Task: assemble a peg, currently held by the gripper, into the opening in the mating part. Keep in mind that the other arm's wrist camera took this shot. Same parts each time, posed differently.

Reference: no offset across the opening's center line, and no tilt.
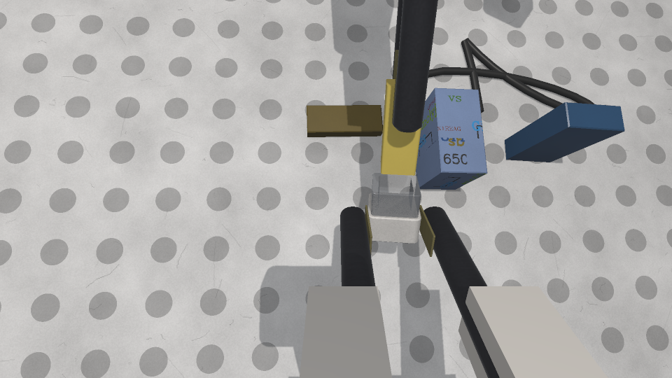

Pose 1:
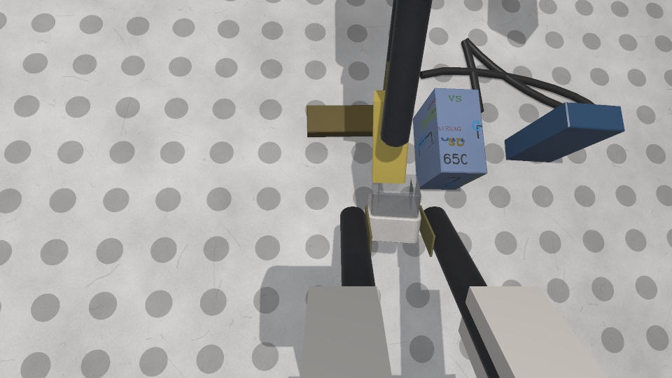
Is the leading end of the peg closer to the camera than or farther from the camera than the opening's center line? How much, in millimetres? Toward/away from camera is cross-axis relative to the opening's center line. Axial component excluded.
2.2 mm farther

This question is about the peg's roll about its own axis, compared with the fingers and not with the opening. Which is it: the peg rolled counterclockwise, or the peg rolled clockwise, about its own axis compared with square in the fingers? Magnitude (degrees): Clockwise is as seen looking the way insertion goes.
1° clockwise

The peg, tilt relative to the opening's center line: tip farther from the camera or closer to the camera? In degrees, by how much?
5° farther

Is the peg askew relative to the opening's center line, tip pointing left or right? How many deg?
2° right

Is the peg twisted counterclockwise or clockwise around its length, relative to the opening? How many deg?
1° clockwise

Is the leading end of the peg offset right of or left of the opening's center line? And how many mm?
3.9 mm left

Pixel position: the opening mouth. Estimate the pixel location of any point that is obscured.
(395, 183)

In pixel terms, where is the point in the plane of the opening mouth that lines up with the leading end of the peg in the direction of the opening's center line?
(387, 180)

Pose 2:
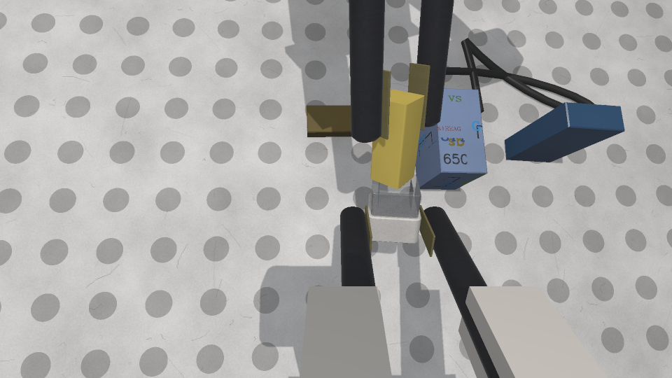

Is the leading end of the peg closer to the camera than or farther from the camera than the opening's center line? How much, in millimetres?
0.9 mm closer

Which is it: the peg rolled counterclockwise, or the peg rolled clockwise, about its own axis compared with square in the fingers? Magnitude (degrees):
19° counterclockwise

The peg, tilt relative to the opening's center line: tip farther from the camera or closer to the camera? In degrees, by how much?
4° farther

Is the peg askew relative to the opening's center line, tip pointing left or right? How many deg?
0°

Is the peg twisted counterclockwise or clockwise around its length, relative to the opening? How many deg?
34° clockwise

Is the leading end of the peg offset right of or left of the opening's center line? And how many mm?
1.8 mm left

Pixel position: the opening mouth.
(395, 183)

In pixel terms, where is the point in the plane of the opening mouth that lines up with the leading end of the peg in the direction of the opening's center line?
(391, 183)

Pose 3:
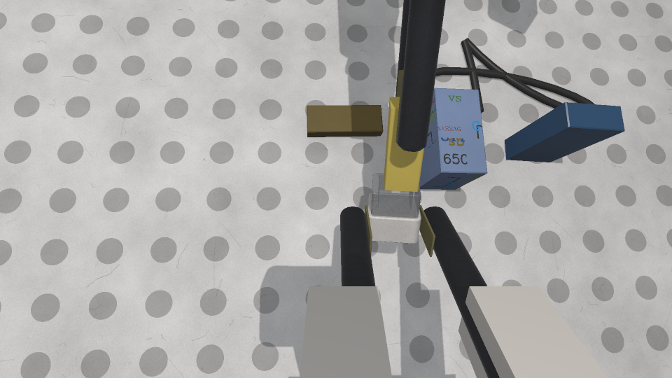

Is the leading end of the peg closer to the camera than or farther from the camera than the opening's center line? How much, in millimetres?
0.5 mm closer

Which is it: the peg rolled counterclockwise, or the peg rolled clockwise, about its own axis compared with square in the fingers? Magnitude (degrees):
0°

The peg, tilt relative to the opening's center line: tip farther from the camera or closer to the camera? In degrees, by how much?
4° farther

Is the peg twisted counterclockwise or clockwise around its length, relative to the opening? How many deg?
0°

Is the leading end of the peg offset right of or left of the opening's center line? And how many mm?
2.2 mm right

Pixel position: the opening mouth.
(395, 183)

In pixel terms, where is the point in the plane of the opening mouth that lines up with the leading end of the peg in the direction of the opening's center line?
(400, 184)

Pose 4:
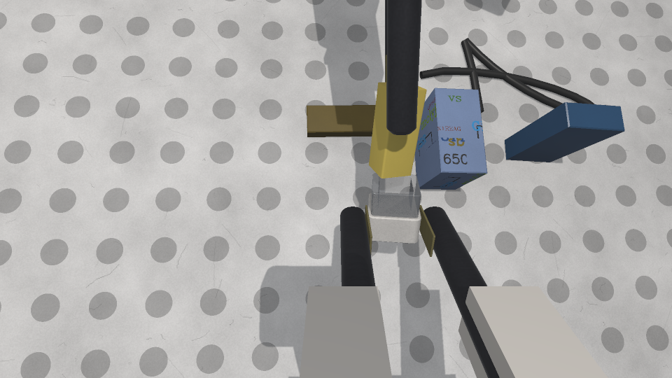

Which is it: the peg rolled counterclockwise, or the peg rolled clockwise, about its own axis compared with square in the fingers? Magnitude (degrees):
25° counterclockwise

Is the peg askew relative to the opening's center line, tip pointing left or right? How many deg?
3° left

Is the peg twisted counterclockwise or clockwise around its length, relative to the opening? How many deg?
24° counterclockwise

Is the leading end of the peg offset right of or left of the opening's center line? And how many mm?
3.6 mm left

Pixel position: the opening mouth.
(395, 183)

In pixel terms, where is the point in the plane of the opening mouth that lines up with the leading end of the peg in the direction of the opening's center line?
(388, 182)

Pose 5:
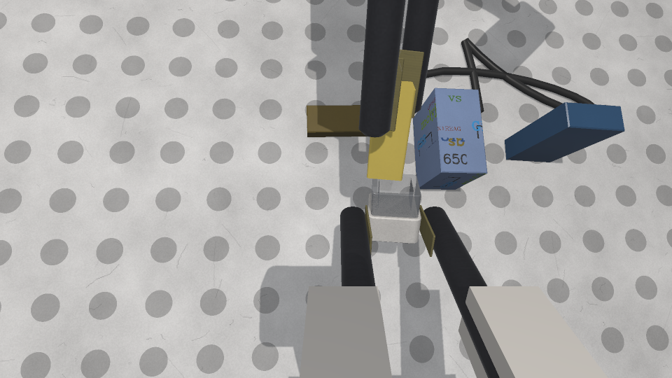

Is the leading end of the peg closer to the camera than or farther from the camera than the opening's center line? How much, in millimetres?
6.4 mm closer

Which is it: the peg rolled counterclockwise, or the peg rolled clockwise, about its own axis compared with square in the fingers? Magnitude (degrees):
26° counterclockwise

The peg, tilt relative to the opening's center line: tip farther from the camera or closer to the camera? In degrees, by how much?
1° farther

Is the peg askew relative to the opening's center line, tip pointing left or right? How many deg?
2° left

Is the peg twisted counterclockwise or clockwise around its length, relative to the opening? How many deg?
0°

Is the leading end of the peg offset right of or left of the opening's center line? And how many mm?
5.9 mm left

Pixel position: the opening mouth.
(395, 183)

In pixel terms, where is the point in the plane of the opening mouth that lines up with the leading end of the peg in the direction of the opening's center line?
(382, 188)
